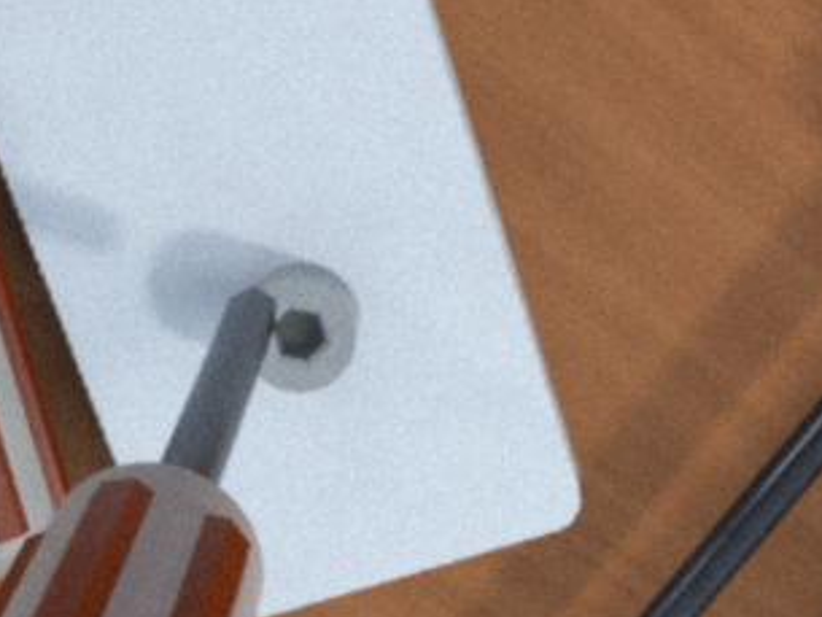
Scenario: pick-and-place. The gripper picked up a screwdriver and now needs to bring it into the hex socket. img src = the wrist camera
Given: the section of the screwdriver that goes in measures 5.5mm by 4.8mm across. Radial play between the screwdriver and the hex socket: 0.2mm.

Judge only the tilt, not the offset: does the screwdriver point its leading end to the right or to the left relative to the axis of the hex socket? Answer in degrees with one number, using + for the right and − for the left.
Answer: 0
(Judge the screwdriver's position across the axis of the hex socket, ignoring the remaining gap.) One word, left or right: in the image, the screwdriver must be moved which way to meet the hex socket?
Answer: right
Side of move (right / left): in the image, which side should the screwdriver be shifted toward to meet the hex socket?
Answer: Right
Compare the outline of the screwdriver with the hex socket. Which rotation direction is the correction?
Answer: Counterclockwise
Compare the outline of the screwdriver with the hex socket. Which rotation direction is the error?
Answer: Clockwise
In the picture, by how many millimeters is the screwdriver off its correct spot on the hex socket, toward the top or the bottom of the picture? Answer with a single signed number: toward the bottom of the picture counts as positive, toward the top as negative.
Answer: -3.8 mm
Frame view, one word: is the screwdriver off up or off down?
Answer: up
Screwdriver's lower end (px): (253, 310)
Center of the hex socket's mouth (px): (297, 335)
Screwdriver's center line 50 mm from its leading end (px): (199, 448)
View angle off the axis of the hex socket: 15°
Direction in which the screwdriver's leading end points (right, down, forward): [0.04, -0.42, 0.91]
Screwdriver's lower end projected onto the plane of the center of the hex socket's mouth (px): (257, 300)
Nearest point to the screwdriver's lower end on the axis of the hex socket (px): (294, 346)
